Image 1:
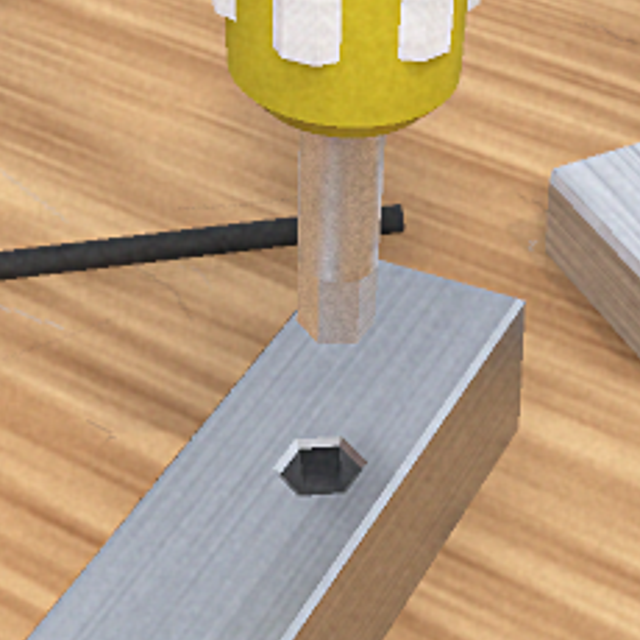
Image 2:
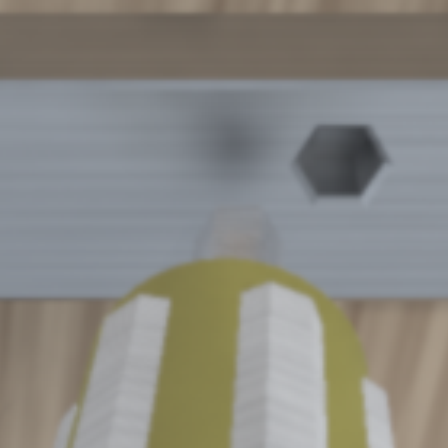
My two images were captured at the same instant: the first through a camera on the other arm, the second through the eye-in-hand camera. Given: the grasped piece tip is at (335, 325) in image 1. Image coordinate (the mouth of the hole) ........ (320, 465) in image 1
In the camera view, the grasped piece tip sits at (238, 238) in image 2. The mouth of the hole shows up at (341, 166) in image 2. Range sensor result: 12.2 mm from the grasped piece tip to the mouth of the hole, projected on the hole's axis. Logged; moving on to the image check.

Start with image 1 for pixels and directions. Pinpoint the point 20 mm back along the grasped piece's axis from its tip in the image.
(340, 184)

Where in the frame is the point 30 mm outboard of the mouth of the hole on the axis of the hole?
(302, 267)

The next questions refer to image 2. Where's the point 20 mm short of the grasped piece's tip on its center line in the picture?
(232, 316)

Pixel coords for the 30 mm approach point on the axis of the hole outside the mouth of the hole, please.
(365, 289)

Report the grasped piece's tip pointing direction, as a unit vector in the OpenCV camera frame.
[0.05, -0.46, 0.89]

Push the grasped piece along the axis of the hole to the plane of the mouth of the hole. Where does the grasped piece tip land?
(236, 191)

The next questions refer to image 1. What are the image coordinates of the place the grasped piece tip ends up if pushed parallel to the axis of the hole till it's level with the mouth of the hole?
(341, 401)

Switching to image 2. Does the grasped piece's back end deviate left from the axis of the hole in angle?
Yes

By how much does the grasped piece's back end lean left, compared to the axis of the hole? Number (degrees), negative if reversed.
2

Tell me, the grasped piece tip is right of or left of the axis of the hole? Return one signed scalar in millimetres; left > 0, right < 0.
12.8

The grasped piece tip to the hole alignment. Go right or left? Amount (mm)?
12.8 mm right

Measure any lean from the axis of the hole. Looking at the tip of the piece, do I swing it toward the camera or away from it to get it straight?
Toward

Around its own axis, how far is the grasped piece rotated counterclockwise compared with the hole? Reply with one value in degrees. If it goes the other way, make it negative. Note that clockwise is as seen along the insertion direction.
0

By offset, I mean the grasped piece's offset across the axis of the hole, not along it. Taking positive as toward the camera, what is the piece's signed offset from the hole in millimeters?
-1.6 mm

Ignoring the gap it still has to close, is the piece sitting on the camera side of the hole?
No

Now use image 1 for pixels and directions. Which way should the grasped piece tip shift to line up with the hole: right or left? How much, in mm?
3.4 mm left
